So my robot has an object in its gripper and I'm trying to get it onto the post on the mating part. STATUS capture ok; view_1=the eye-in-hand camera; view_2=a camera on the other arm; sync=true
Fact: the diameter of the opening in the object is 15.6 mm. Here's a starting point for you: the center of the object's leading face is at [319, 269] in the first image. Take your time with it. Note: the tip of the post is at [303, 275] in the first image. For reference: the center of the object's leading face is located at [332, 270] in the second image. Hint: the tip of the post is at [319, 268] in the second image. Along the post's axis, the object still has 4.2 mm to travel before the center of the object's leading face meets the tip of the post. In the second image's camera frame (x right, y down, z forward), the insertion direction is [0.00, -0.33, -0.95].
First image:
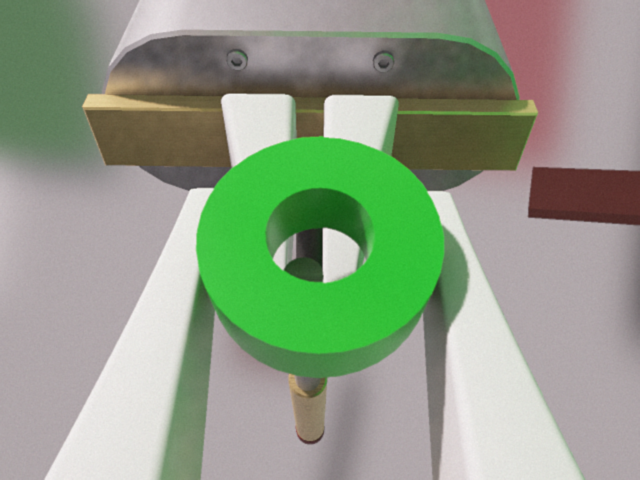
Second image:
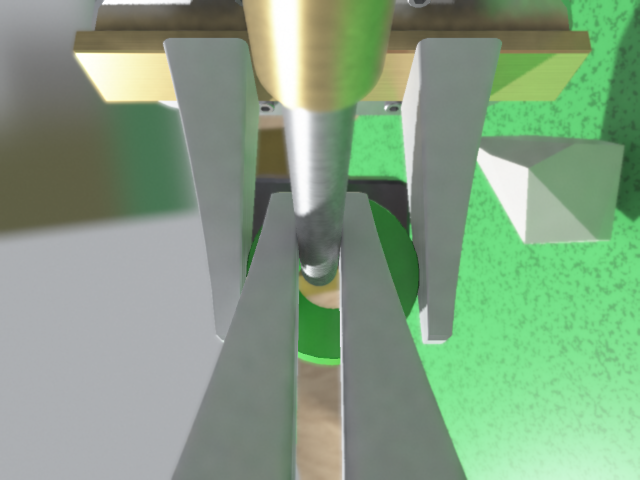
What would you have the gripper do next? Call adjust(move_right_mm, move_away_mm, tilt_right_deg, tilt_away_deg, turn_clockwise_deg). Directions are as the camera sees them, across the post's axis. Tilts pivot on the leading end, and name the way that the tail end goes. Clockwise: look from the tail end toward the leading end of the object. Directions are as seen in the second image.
adjust(-2.7, -1.0, 0, 0, 0)
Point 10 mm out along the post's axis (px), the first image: [301, 247]
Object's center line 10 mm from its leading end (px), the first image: [319, 239]
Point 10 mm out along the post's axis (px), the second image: [319, 281]
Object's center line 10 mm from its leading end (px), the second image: [331, 282]
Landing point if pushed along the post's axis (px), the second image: [333, 264]
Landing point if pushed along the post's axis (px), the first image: [319, 280]
